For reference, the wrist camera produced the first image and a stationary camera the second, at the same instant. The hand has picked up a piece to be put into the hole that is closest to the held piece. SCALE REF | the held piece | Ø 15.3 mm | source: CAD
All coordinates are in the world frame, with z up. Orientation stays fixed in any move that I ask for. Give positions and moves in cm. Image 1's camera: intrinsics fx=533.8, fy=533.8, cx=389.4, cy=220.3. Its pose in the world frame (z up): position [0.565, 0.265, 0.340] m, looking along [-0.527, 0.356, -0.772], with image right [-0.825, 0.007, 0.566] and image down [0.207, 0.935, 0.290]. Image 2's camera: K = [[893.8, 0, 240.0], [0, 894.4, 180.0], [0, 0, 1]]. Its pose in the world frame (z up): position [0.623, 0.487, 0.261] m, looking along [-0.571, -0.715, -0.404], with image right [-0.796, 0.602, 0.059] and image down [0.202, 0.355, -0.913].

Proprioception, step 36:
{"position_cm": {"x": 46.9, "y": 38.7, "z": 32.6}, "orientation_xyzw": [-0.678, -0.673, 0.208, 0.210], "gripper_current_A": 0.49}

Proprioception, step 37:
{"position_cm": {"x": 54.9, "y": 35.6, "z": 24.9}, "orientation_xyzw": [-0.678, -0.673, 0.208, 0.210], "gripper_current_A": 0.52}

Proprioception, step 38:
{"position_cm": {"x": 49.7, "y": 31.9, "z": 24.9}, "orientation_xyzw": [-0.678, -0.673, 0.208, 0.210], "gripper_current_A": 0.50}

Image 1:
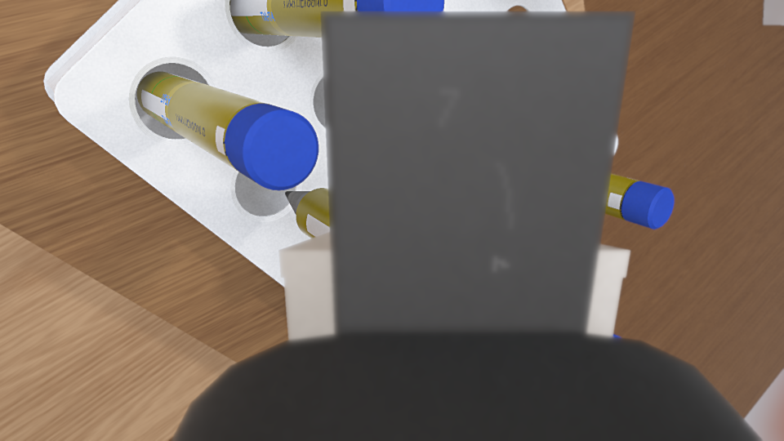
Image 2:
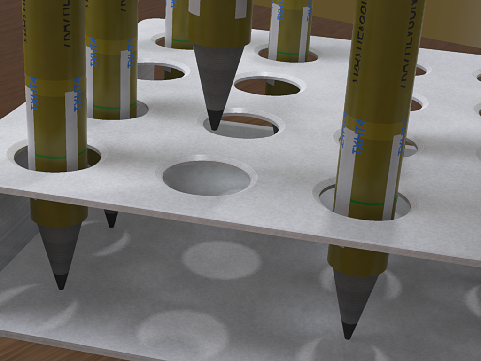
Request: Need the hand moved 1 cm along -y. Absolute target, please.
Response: {"x": 49.7, "y": 30.9, "z": 24.9}
